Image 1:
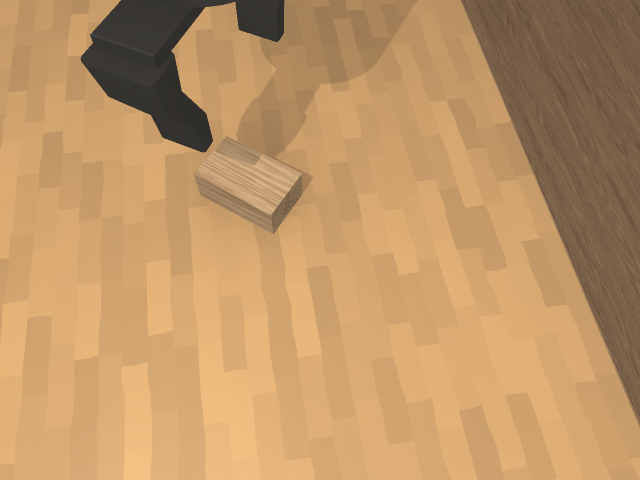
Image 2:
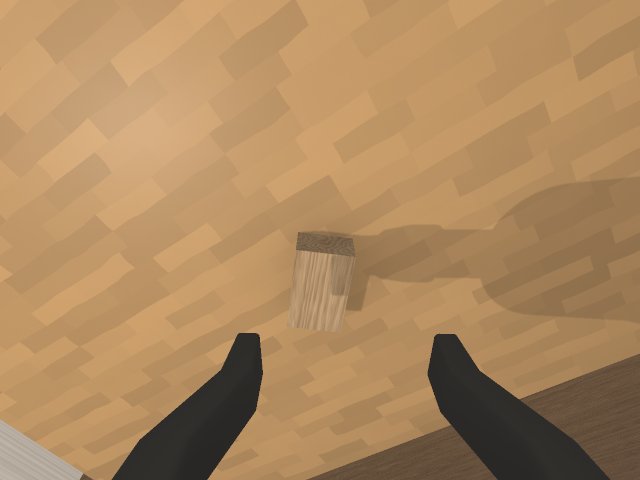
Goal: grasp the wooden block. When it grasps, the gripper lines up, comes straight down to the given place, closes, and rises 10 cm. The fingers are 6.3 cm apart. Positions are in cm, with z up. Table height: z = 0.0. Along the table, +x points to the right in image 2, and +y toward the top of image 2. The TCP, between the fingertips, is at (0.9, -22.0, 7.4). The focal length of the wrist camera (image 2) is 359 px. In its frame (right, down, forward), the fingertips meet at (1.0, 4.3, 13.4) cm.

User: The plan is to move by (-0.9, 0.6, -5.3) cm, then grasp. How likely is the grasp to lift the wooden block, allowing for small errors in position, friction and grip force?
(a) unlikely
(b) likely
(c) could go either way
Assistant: c

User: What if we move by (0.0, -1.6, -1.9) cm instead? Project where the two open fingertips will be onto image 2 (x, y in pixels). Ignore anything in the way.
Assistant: (270, 349) and (413, 350)

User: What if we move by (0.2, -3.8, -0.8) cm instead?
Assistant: (275, 407) and (418, 408)

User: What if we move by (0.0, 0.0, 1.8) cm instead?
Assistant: (253, 394) and (445, 395)

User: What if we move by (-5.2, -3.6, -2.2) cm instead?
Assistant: (163, 377) and (296, 377)
